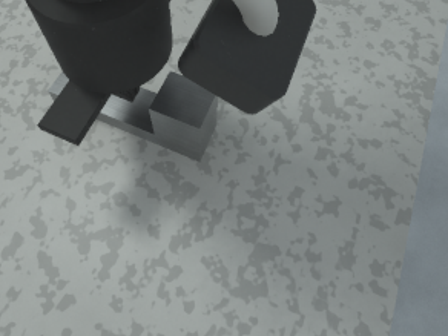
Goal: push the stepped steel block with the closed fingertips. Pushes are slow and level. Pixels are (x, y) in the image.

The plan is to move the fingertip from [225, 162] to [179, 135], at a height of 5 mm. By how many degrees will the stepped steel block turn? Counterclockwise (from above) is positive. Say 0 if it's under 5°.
0

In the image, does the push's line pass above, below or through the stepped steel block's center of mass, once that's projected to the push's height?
Through it

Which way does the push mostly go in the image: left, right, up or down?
left
